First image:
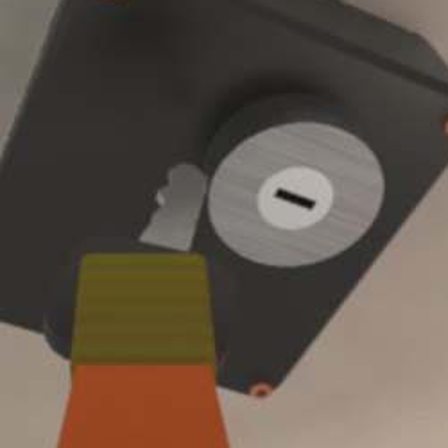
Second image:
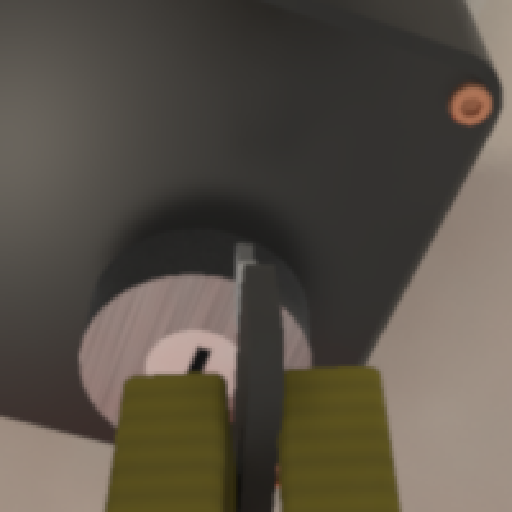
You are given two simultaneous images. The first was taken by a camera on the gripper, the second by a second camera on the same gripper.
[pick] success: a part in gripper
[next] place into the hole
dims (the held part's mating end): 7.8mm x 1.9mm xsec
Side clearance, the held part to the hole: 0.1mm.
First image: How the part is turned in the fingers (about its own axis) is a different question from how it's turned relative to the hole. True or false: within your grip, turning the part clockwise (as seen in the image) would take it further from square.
True
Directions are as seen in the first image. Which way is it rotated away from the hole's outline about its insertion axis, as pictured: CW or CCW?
CCW
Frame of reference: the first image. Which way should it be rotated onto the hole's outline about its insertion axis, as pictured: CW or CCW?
CW
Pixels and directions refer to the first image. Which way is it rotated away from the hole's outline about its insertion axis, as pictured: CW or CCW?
CCW
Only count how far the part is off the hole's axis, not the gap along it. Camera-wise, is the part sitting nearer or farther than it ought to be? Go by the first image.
nearer
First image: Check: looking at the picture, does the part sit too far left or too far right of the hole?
Too far left
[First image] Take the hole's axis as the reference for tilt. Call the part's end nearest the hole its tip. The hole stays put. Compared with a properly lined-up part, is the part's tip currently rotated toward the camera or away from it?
The tip is rotated 5.5° away from the camera.
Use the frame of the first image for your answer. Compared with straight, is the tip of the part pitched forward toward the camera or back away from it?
The tip is pitched back away from the camera.
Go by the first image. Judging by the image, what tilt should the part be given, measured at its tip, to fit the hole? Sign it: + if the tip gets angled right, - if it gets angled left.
-10.8°
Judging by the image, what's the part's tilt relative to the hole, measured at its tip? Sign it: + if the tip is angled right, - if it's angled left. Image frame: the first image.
10.8°
